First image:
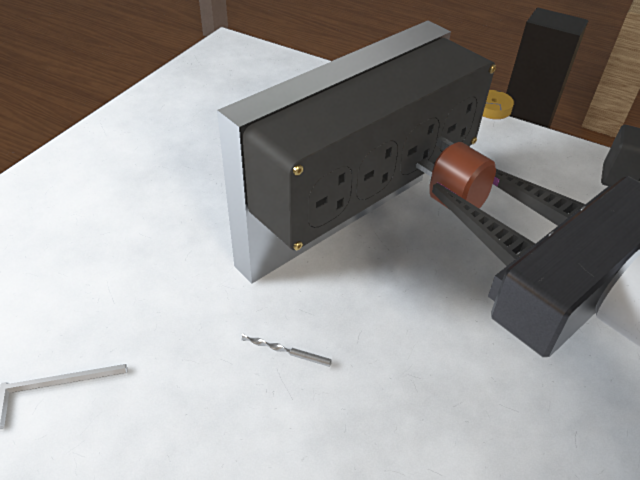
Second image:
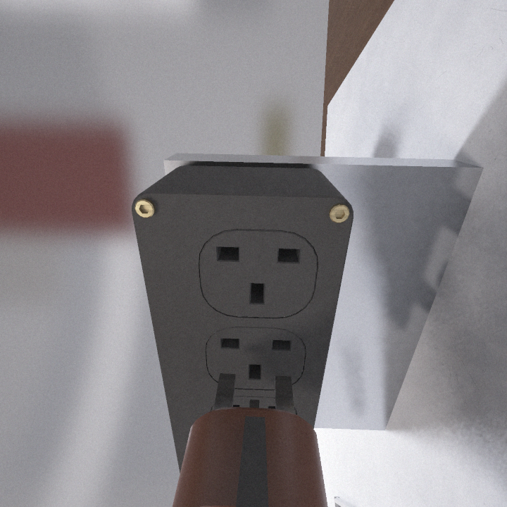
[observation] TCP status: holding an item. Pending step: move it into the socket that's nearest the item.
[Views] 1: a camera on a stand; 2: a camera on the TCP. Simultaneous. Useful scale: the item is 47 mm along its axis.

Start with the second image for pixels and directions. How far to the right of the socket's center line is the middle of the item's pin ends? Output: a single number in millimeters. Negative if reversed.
0.1
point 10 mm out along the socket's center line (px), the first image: (430, 153)

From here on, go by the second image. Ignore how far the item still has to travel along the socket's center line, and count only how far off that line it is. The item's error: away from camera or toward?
Away from the camera.
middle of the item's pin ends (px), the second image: (254, 393)
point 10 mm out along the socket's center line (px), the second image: (254, 379)
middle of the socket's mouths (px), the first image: (419, 146)
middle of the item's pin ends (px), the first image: (427, 158)
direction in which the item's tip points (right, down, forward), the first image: [-0.66, -0.54, 0.52]
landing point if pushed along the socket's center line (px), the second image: (255, 369)
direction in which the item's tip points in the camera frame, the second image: [0.04, -0.45, 0.89]
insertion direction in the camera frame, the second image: [0.03, -0.46, 0.89]
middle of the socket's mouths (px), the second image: (255, 360)
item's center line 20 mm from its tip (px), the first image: (448, 171)
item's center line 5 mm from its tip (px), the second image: (254, 404)
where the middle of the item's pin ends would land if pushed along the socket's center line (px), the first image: (414, 150)
